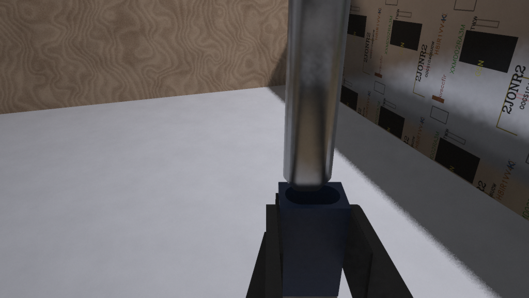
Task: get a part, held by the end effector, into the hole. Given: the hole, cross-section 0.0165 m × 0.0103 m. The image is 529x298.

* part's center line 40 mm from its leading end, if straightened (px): (315, 48)
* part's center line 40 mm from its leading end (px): (315, 48)
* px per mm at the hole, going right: 3.4
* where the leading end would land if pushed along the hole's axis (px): (305, 193)
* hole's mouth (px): (312, 194)
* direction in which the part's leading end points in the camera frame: [0.00, 0.89, 0.45]
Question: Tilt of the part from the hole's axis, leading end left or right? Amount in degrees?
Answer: 0.0 degrees
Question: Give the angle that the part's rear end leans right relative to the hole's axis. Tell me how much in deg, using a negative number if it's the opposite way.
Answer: 0.0
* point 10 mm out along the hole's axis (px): (314, 165)
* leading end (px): (306, 186)
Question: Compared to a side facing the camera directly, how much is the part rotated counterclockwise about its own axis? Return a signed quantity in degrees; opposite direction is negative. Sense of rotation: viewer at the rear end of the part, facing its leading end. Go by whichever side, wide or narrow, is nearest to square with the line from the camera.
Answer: 8.4
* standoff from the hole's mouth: 2 mm
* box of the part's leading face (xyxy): [292, 182, 320, 191]
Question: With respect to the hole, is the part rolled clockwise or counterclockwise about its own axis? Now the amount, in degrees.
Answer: clockwise, 0.3 degrees
